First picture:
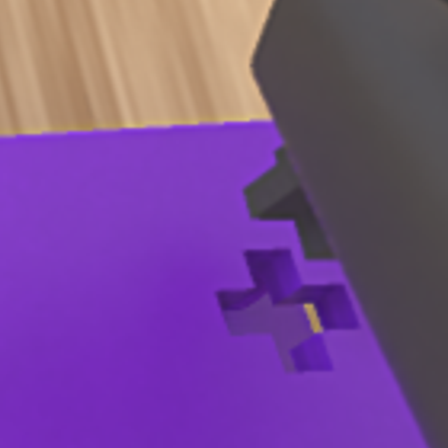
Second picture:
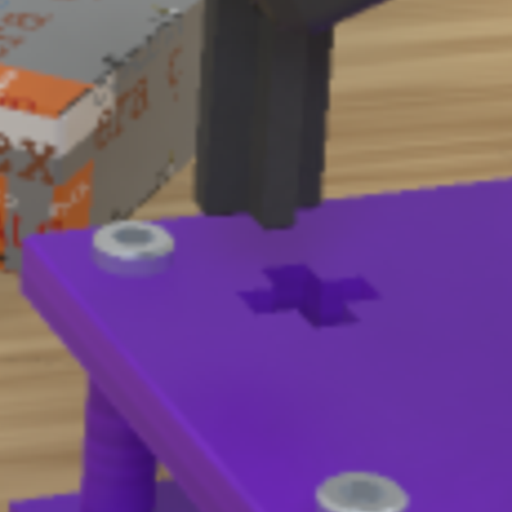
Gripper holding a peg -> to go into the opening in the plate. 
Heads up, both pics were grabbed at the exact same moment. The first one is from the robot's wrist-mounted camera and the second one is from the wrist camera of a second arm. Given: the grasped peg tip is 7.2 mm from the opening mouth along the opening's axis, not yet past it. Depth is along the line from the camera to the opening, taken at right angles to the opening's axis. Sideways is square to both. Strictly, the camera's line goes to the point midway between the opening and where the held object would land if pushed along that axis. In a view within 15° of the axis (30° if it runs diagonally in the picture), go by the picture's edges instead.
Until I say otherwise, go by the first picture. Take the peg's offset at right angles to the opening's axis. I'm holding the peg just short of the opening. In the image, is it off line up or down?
up
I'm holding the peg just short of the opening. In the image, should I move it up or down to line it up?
down
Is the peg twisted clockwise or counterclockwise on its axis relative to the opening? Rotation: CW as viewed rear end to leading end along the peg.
clockwise
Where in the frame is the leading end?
(302, 207)
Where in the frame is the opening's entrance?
(287, 309)
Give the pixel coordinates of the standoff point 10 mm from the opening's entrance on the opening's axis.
(365, 257)
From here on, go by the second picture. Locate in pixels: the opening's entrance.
(309, 295)
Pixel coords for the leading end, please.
(256, 208)
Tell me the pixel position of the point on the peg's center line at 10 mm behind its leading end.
(266, 60)
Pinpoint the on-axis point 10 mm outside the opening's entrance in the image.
(321, 154)
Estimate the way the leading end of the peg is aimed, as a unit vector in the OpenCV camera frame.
[-0.07, 0.92, 0.38]
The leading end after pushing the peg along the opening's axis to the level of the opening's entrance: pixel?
(249, 310)
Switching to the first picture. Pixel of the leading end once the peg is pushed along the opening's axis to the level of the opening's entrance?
(250, 247)
